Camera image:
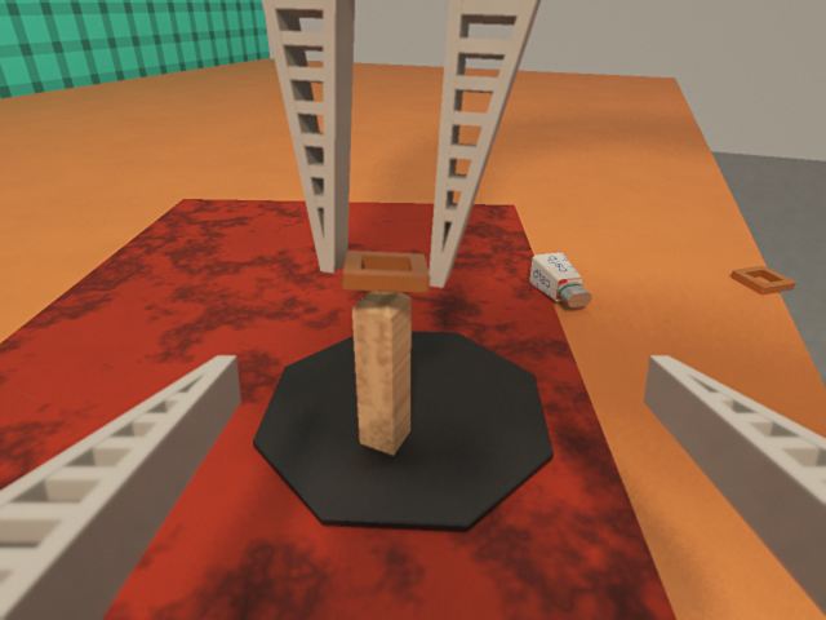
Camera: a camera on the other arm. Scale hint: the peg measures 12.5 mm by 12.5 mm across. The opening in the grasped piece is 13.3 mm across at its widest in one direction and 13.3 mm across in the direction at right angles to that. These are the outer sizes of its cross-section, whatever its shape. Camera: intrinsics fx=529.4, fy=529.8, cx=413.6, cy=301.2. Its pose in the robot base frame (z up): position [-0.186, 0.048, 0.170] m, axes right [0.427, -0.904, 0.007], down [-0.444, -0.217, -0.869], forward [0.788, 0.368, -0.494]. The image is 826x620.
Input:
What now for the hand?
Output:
Swing the grasped piece's tail end 3.9 degrees left and 9.1 degrees toward the camera, pivoting on its leading end. Turn it 28.6 degrees clockwise, as seen from its tail end. Move the grasped piece 1 mm left and 5 mm away from the camera. Then push it straight on.
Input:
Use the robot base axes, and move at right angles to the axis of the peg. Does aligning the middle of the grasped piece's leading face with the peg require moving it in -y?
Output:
no
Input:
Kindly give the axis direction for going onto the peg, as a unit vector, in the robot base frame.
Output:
[0.00, 0.00, -1.00]
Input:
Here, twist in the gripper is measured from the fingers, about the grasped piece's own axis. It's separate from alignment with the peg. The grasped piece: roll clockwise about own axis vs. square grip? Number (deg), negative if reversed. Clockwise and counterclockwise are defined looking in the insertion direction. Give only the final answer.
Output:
-17.0
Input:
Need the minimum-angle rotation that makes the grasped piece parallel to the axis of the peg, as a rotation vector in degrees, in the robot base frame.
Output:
[1, -10, 0]
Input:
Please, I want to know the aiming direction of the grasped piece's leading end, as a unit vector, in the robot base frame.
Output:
[-0.17, -0.02, -0.99]
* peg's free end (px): [381, 296]
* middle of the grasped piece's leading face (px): [385, 278]
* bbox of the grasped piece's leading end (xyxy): [342, 265, 429, 294]
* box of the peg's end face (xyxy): [361, 287, 401, 306]
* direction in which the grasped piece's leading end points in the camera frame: [-0.07, 0.94, 0.35]
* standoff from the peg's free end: 8 mm
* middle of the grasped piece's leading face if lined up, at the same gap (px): [381, 270]
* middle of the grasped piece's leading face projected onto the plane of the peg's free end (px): [386, 305]
